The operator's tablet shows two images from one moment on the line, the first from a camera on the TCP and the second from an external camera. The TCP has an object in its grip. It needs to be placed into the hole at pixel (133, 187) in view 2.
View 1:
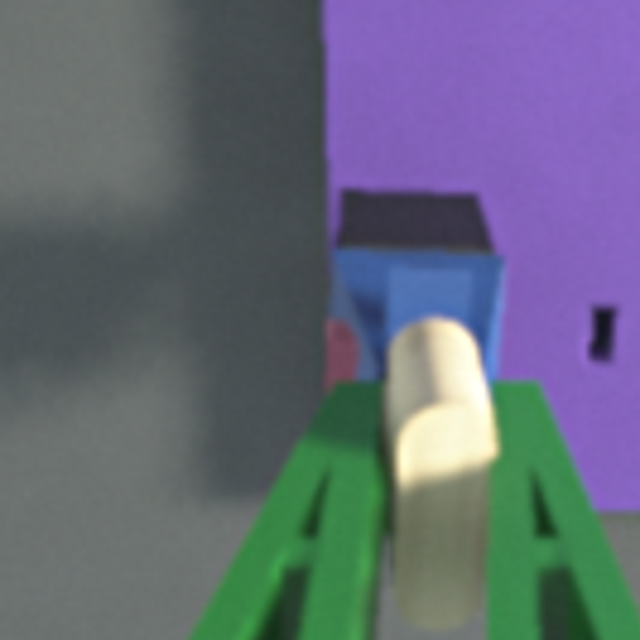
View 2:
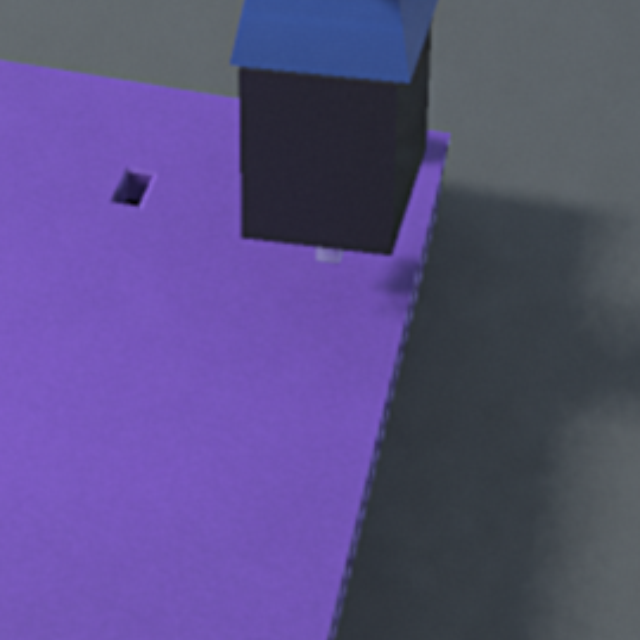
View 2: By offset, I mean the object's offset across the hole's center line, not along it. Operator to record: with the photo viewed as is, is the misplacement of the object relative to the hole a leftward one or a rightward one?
Rightward
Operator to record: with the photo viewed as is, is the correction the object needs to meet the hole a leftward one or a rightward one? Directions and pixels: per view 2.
Leftward
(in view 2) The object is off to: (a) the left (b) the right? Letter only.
b
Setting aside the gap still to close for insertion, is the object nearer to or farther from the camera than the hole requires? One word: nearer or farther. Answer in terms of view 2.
nearer
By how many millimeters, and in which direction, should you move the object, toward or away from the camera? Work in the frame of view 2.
12.7 mm away from the camera
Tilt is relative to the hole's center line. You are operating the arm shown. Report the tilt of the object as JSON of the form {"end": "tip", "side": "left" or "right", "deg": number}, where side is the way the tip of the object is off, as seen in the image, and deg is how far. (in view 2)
{"end": "tip", "side": "right", "deg": 6}
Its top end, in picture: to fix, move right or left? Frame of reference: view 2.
right
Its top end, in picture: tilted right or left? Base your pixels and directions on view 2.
left
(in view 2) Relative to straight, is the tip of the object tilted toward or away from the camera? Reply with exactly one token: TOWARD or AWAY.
AWAY
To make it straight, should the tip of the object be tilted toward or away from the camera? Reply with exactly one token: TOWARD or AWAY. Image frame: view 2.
TOWARD
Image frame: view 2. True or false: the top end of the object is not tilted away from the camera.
True
